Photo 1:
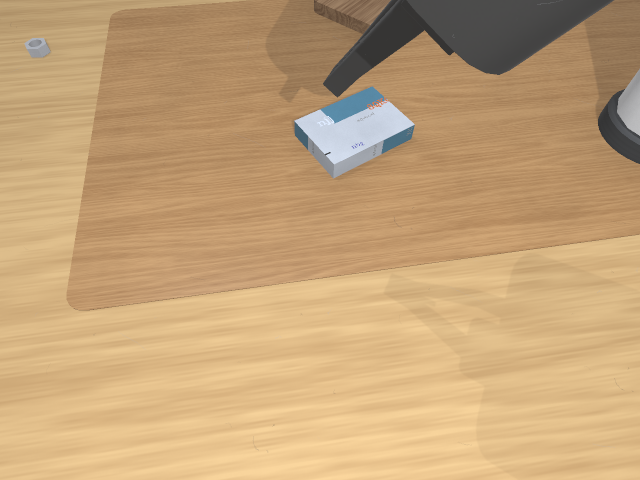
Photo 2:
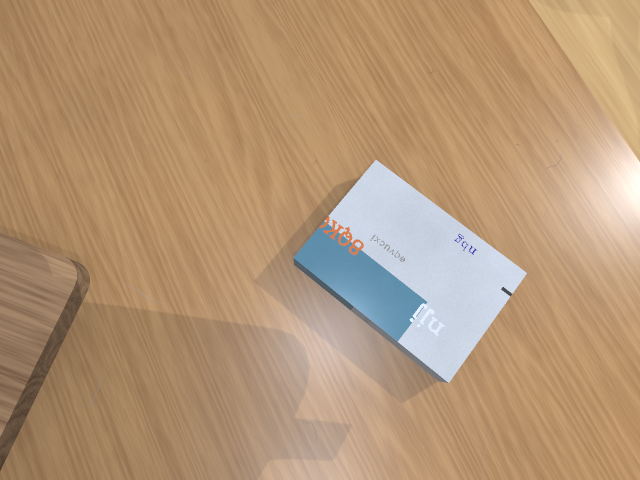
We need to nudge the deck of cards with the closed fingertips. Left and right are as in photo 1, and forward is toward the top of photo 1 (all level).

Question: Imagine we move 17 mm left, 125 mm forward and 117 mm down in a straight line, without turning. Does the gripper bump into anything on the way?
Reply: No.
